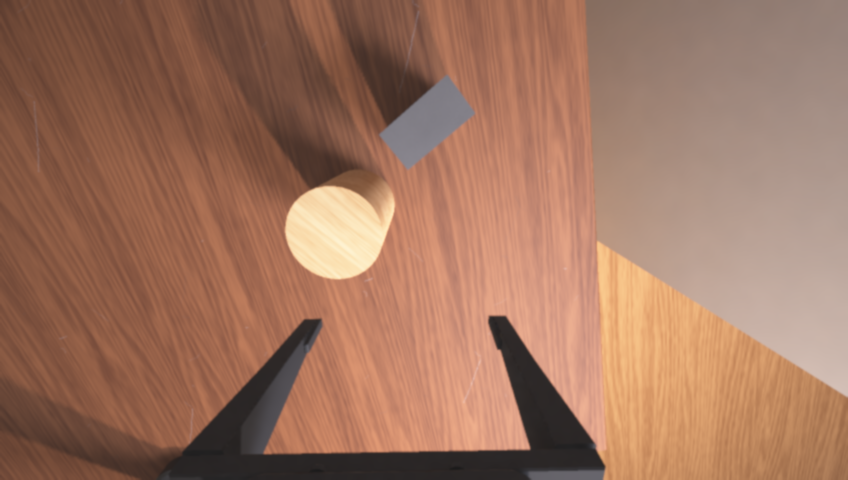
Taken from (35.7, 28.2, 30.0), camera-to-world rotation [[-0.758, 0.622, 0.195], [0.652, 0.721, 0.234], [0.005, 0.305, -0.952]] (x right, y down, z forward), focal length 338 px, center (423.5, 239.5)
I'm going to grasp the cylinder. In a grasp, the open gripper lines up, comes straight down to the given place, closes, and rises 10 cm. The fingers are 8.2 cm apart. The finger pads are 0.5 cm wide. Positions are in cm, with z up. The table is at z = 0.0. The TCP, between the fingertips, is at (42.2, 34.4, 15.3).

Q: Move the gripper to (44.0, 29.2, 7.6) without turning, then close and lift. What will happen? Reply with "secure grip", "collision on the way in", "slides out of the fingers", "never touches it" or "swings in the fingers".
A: secure grip

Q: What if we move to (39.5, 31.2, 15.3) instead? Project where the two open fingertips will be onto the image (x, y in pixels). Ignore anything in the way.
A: (313, 241) and (492, 238)

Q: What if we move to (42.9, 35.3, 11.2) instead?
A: (343, 301) and (475, 299)

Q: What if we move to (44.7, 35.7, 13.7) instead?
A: (316, 347) and (461, 345)

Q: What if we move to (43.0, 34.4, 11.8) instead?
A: (329, 298) and (466, 295)
